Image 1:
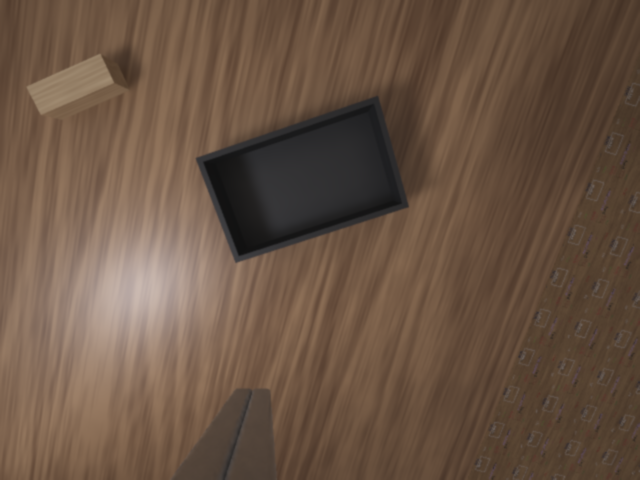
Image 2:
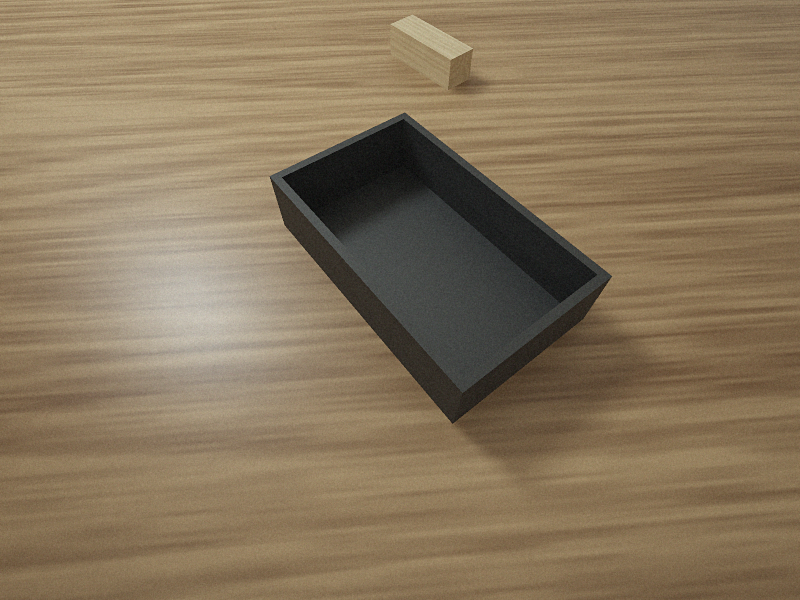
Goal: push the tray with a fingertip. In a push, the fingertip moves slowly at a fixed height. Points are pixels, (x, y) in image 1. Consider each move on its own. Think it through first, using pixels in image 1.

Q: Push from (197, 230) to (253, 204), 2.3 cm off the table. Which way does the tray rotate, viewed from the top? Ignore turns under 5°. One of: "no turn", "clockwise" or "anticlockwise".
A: Center of mass: (304, 182)
Looking along the push, its line passes 0.1 cm left of the center of mass.
That leaves almost no lever to turn it.
Answer: no turn

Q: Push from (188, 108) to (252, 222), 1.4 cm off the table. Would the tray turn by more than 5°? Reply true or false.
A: Center of mass: (304, 182)
Looking along the push, its line passes 5.0 cm right of the center of mass.
Pushing on the right turns it counterclockwise.
Answer: true

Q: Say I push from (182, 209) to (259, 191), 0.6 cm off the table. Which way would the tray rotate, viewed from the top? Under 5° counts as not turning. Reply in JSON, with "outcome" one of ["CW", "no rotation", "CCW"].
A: Center of mass: (304, 182)
Looking along the push, its line passes 0.1 cm left of the center of mass.
That leaves almost no lever to turn it.
Answer: {"outcome": "no rotation"}

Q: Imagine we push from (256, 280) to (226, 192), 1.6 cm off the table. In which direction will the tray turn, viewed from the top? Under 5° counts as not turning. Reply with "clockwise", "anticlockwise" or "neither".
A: Center of mass: (304, 182)
Looking along the push, its line passes 5.8 cm left of the center of mass.
Pushing on the left turns it clockwise.
Answer: clockwise

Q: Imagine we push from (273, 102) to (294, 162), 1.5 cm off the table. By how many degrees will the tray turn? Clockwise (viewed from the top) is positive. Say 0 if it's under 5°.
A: Center of mass: (304, 182)
Looking along the push, its line passes 0.2 cm right of the center of mass.
That leaves almost no lever to turn it.
Answer: 0

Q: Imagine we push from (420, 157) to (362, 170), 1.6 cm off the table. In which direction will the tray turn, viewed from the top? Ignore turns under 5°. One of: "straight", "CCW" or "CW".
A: Center of mass: (304, 182)
The line of the push goes through the center of mass.
That leaves almost no lever to turn it.
Answer: straight
